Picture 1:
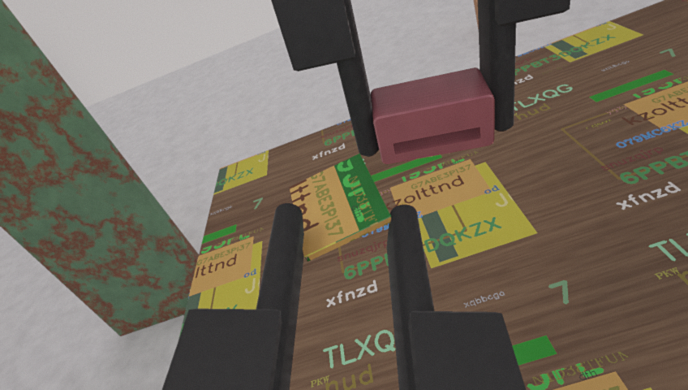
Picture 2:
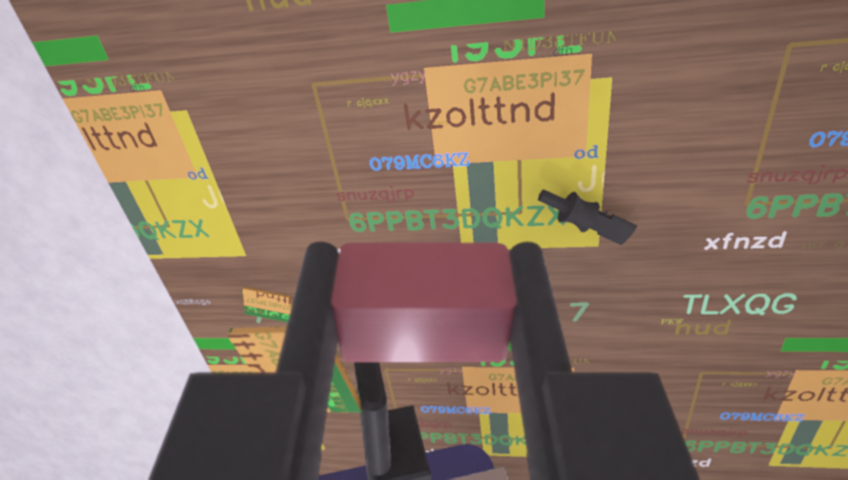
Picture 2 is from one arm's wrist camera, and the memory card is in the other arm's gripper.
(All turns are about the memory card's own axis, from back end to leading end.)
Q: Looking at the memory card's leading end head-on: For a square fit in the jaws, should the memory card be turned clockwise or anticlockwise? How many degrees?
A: anticlockwise, 23°
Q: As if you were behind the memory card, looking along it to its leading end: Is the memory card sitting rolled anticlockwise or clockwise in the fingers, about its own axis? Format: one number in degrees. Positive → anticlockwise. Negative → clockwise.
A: 23
